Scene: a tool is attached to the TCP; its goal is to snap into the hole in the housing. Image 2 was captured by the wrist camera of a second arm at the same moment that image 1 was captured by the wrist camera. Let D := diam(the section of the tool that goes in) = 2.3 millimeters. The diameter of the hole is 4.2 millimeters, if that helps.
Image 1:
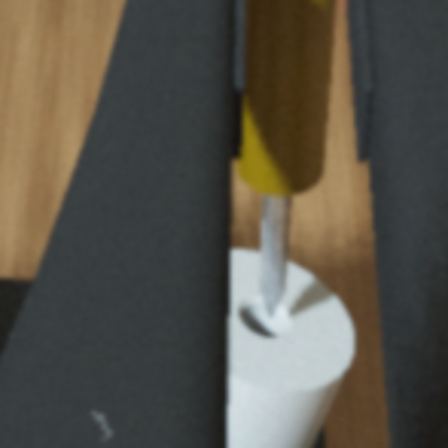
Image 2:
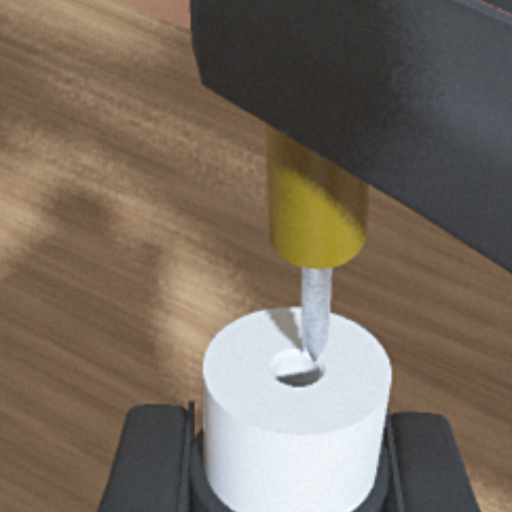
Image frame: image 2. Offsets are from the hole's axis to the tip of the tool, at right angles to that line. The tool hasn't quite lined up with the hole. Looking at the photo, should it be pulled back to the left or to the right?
It should be pulled back to the left.
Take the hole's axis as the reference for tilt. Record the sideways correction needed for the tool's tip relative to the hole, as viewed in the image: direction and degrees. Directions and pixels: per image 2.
Left, 2°
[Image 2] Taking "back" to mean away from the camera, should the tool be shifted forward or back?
back
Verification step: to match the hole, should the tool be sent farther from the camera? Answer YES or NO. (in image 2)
YES
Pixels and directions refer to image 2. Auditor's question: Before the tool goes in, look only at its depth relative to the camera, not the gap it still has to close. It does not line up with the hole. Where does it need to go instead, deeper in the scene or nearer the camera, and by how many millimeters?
Deeper in the scene, 0.7 mm
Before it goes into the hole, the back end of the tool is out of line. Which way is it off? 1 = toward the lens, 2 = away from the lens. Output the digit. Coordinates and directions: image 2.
1
